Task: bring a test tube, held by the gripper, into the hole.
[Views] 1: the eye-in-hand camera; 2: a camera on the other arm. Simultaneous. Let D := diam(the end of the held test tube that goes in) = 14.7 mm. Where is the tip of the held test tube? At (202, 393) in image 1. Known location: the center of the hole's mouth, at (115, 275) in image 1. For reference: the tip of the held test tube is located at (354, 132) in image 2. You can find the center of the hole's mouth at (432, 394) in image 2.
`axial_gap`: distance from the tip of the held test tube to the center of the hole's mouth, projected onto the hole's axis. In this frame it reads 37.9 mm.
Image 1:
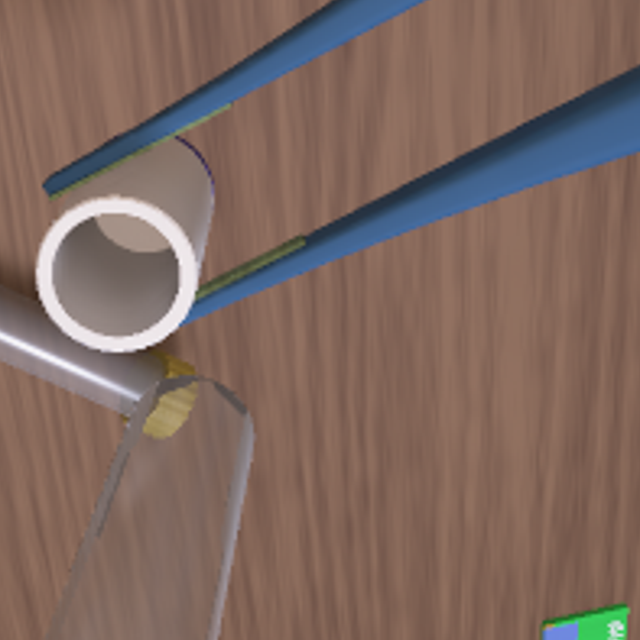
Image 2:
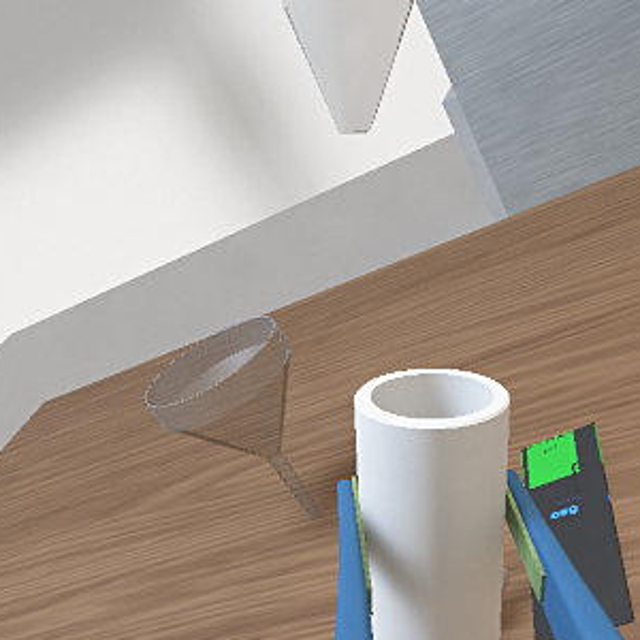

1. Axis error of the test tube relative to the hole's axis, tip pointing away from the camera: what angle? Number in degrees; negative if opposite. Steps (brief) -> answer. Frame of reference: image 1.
Tip at (202, 393)
50 mm back along its center line: (148, 583)
If it were straight, that would be at (173, 569)
The difference has a component of 20.8 px away from the camera
At about 9.71 px/mm, that's 20.8 / 9.71 = 2.1 mm
Its rear end leans asin(2.1 / 50) = 2° that way, so its tip points toward the camera
So: -2
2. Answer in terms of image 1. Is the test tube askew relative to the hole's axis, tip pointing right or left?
Right
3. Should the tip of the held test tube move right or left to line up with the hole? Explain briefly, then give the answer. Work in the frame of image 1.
Tip at (202, 393), hole at (115, 275)
Gap along the axis ≈ 37.9 mm
Pushed straight in, it lands at (216, 306)
Its miss has a component of 105.6 px right
Scale that way ≈ 6.98 px/mm
Offset = 105.6 / 6.98 = 15.1 mm
So: Left
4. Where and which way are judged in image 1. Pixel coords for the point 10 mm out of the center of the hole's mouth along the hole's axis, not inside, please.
(108, 294)
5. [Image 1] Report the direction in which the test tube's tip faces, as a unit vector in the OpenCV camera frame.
[0.13, -0.27, 0.95]
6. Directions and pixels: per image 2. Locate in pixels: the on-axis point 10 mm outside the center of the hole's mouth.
(431, 330)
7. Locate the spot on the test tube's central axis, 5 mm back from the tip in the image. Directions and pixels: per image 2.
(352, 85)
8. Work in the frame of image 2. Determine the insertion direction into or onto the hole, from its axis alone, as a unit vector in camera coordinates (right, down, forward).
[0.01, 0.87, 0.49]
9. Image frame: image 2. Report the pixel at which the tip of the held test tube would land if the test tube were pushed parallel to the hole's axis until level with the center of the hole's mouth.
(366, 427)
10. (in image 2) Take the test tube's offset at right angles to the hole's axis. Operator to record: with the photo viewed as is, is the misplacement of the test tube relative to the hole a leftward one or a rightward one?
Leftward
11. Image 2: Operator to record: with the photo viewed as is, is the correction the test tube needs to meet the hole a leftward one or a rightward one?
Rightward
